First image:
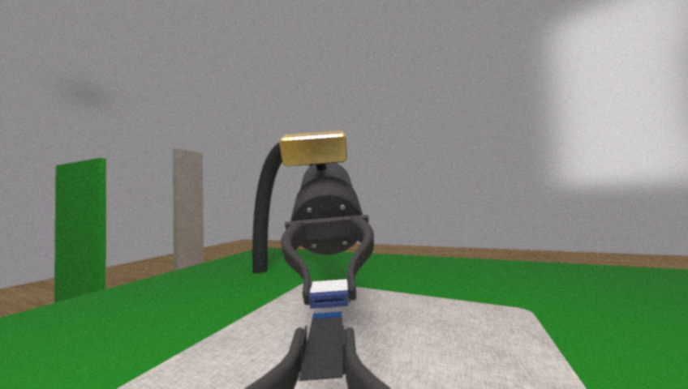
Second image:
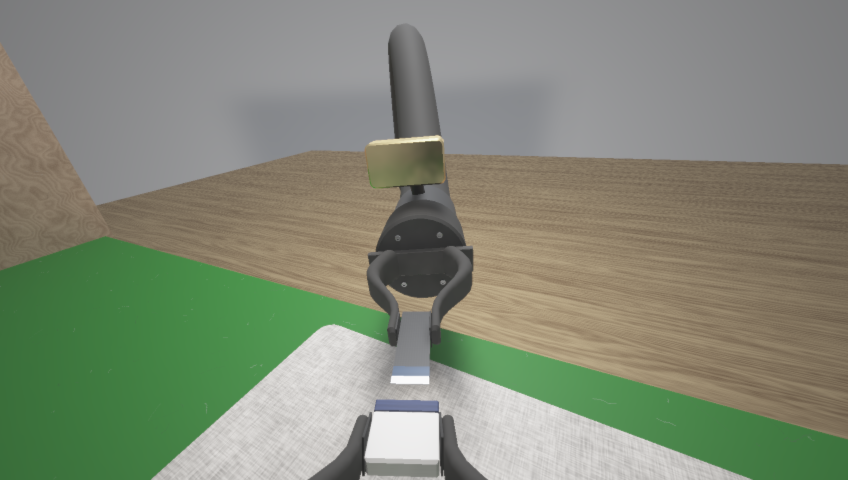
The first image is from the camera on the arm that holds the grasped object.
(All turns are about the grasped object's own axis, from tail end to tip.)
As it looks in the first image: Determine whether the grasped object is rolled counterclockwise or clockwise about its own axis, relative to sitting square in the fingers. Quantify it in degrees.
counterclockwise, 4 deg
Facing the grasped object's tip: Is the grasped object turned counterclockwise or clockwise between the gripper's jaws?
clockwise
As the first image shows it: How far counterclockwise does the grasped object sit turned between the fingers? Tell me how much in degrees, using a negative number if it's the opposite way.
4
